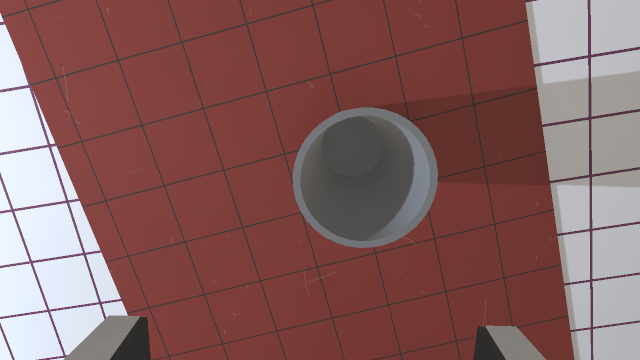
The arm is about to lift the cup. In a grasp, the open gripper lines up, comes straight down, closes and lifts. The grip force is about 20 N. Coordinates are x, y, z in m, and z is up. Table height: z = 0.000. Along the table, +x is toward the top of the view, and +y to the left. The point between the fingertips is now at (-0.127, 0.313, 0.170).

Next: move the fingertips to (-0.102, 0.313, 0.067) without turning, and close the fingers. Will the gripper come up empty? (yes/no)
yes

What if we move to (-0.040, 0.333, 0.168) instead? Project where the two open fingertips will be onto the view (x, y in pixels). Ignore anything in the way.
(41, 40) and (423, 52)
